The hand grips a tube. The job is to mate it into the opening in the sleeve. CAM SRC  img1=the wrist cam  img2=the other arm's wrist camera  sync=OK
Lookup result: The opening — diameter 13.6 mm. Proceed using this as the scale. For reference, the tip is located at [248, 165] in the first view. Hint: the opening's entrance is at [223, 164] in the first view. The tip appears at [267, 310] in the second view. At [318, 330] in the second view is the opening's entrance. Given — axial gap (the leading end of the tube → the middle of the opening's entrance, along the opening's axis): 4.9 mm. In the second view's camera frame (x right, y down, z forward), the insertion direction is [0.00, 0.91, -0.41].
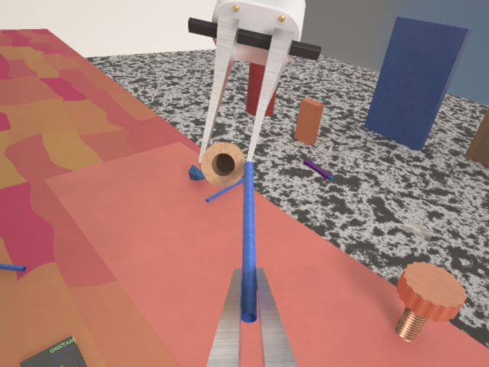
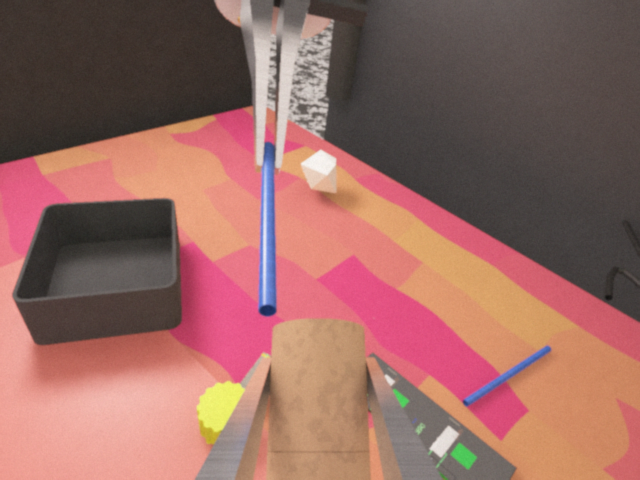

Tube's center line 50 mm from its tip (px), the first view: [248, 221]
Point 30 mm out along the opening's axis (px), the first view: [219, 168]
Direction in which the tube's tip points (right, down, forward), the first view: [0.01, -0.55, 0.83]
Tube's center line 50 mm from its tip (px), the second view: [267, 208]
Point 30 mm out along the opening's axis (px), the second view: [318, 234]
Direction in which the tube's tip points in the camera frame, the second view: [0.09, 0.64, -0.77]
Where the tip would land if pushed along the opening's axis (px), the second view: [266, 327]
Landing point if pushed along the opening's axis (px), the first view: [248, 164]
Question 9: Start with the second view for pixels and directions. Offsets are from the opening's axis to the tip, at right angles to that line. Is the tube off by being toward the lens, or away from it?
Toward the lens, 2.2 mm.
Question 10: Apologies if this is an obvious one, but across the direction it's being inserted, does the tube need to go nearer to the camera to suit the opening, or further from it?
further
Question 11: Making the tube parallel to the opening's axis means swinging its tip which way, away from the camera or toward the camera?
Away
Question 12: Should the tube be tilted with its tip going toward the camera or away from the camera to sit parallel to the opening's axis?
Away
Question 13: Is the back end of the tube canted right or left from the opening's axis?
Left
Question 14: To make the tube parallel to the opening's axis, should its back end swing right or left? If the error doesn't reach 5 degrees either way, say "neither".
neither
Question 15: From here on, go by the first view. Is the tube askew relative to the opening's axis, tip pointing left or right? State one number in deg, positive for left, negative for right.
-0.4
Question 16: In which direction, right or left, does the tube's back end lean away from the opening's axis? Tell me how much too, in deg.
Left, 0.4 degrees
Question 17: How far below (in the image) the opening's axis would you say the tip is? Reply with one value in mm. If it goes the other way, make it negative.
0.0
